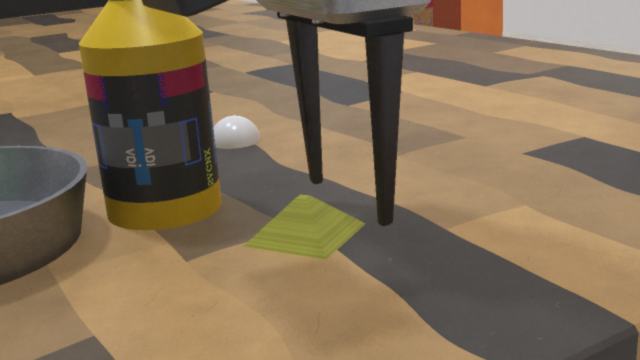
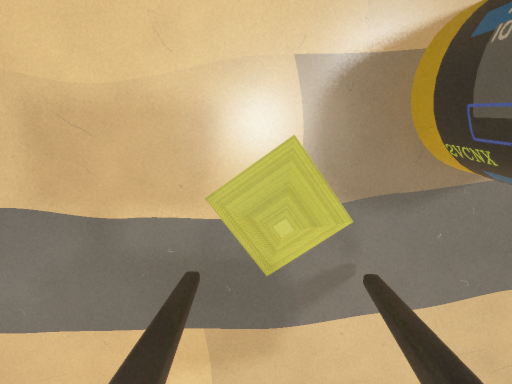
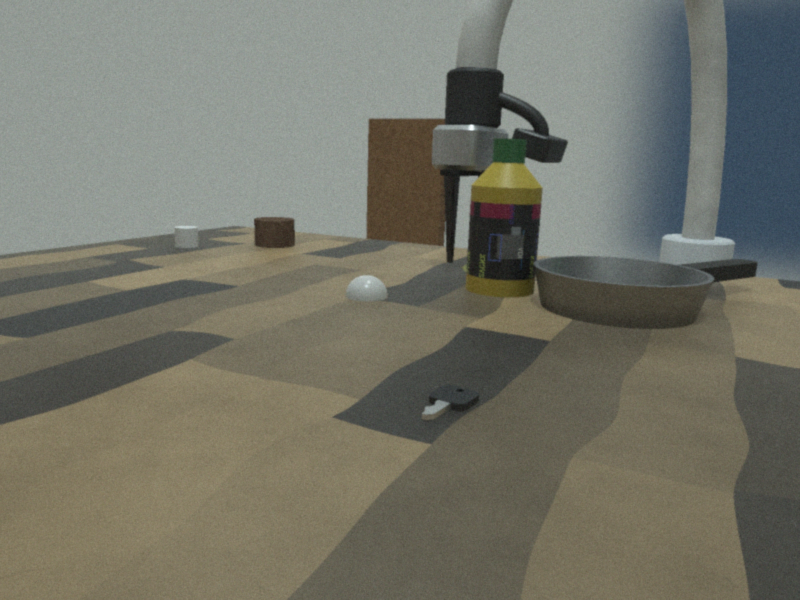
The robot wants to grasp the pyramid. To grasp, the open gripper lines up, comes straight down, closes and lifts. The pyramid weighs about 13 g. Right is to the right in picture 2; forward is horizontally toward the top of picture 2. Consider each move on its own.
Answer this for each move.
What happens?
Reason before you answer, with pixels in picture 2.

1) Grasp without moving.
Open fingertips: (199, 276) and (363, 279)
Their height above the table: 11 mm
Way in: clear.
Between the pads: nothing. They close 5 mm short of it.
Answer: The fingers miss it, and close on air.

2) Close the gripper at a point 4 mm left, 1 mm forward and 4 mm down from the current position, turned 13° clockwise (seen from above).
Open fingertips: (192, 254) and (346, 288)
Their height above the table: 8 mm
Way in: clear.
Between the pads: nothing. They close 1 mm short of it.
Answer: The fingers miss it, and close on air.
